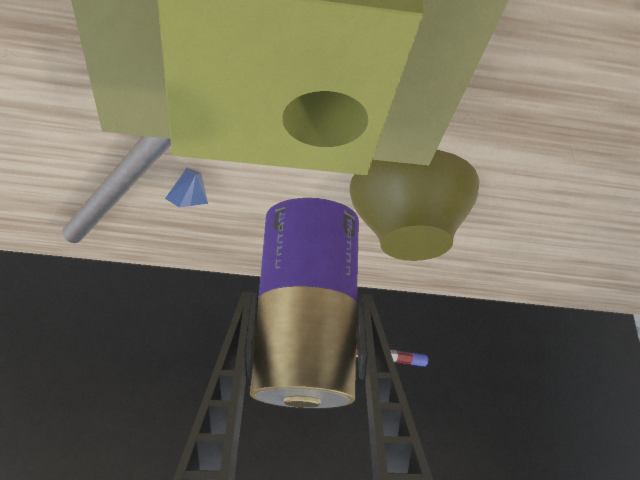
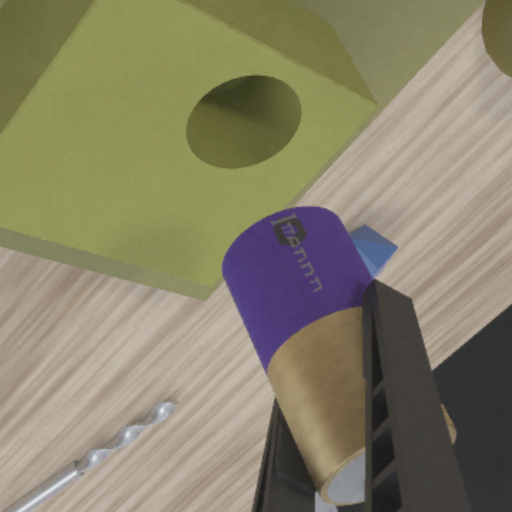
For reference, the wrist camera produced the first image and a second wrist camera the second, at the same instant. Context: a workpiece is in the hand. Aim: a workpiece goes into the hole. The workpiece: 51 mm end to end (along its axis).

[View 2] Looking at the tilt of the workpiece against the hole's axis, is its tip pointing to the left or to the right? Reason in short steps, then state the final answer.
Tip at (283, 249)
30 mm back along its center line: (343, 372)
If it were straight, that would be at (334, 369)
The difference has a component of 7.1 px to the right
At about 5.52 px/mm, that's 7.1 / 5.52 = 1.3 mm
Its rear end leans asin(1.3 / 30) = 2° that way, so its tip points to the left
Answer: left

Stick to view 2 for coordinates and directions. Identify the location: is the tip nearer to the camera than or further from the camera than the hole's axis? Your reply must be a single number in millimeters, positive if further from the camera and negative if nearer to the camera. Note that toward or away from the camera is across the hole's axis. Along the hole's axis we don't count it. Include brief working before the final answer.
View 2: tip at (283, 249), hole at (244, 123)
View 1: tip at (312, 218), hole at (325, 120)
Let g be the gap along the axis, d the offset away from view 2's camera, and s the offset to the right in view 2
s ≈ -3.3 mm
In view 2 it looks 25.6 mm out along the axis: 0.69 g + 0.72 d + 0.01 s = 25.6
In view 1 it looks -2.9 mm across the axis (right is positive): -0.66 d + 0.75 s = -2.9
Solving: g = 36.5 mm, d = 0.6 mm
Answer: 0.6

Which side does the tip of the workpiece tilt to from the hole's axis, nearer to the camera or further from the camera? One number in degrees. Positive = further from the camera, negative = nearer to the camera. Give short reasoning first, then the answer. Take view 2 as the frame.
Tip at (283, 249)
30 mm back along its center line: (343, 372)
If it were straight, that would be at (334, 369)
The difference has a component of 6.7 px further from the camera
At about 2.81 px/mm, that's 6.7 / 2.81 = 2.4 mm
Its rear end leans asin(2.4 / 30) = 5° that way, so its tip points nearer to the camera
Answer: -5
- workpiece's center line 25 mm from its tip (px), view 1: (307, 303)
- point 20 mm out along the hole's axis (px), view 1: (323, 173)
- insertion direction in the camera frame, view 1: [0.03, -0.87, 0.49]
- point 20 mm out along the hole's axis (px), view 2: (272, 185)
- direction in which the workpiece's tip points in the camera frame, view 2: [-0.41, -0.75, 0.52]
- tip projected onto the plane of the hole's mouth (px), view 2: (232, 131)
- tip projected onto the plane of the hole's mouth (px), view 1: (315, 116)
